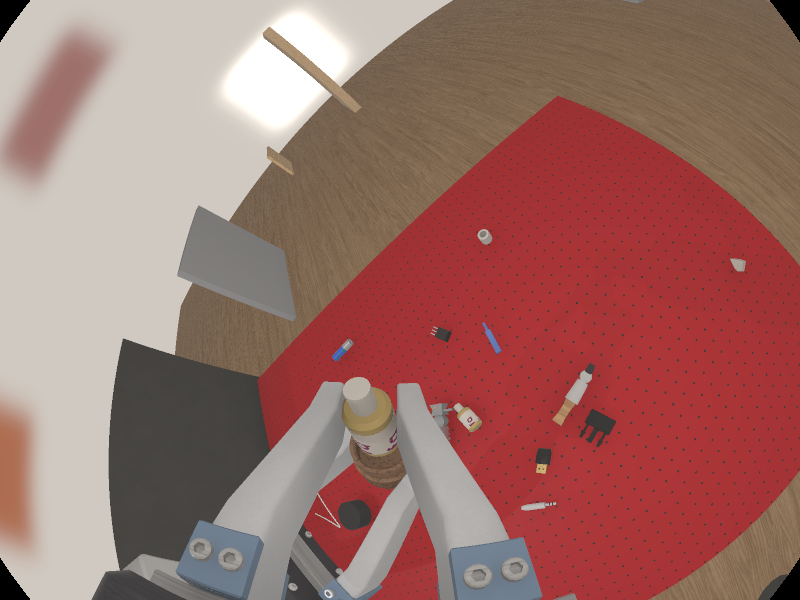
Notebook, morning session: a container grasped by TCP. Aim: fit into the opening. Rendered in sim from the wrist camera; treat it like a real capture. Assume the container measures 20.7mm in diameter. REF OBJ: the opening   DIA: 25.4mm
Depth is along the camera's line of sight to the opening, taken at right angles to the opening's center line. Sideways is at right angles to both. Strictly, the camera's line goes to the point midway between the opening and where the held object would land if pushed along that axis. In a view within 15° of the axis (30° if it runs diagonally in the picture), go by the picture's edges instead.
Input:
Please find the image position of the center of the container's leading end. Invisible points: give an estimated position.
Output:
[380, 438]

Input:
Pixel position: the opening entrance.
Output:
[381, 442]

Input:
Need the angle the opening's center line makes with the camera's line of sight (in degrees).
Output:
26.5°

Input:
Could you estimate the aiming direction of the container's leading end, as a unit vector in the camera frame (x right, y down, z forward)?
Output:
[0.14, 0.77, 0.62]

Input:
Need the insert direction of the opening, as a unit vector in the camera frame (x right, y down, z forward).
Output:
[0.14, 0.77, 0.62]

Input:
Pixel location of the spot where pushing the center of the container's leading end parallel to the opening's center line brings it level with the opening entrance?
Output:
[380, 438]

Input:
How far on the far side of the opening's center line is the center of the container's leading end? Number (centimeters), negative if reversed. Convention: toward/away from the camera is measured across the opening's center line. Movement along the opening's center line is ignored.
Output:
0.23

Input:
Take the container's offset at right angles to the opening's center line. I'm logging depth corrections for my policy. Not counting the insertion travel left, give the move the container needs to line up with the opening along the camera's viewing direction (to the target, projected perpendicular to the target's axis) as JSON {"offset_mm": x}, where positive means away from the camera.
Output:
{"offset_mm": -2.3}

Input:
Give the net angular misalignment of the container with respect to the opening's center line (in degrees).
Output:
0.1°
